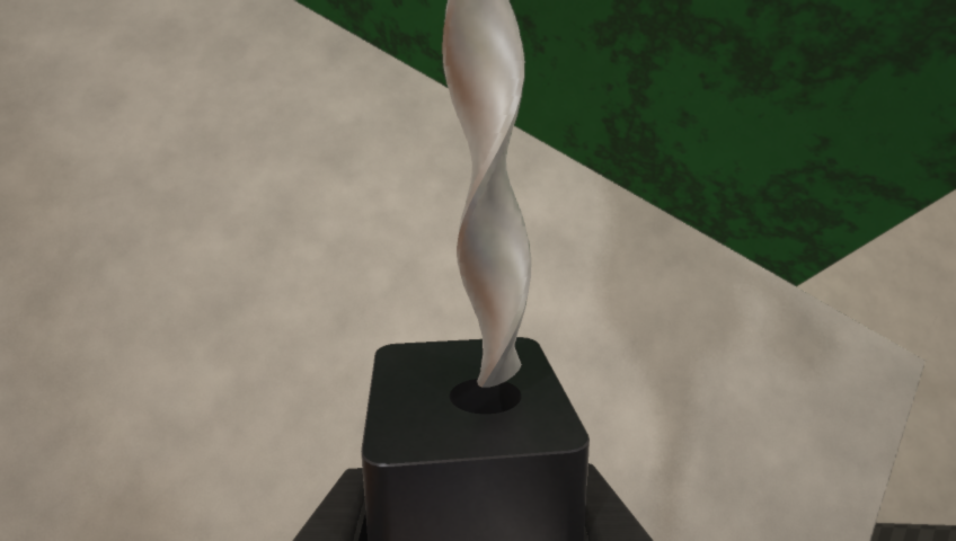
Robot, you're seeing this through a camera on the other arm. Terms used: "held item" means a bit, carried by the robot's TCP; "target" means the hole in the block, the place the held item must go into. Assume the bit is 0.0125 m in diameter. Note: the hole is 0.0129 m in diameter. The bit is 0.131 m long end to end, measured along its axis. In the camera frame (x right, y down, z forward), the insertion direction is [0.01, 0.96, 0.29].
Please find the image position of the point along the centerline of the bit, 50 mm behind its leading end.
[484, 74]

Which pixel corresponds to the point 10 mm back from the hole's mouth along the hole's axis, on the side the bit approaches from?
[485, 343]

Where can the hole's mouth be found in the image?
[485, 395]

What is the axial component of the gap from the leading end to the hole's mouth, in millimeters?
4.4 mm

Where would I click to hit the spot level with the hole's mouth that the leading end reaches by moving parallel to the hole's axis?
[499, 394]

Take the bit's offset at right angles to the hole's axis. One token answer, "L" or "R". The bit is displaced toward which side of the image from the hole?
R

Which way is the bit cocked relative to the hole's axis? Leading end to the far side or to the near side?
Near side

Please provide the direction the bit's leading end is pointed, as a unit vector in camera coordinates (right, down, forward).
[0.06, 0.97, 0.25]

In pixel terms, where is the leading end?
[499, 372]

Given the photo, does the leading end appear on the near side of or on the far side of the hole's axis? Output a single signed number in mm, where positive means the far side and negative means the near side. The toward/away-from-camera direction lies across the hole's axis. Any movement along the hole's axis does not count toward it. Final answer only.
0.1
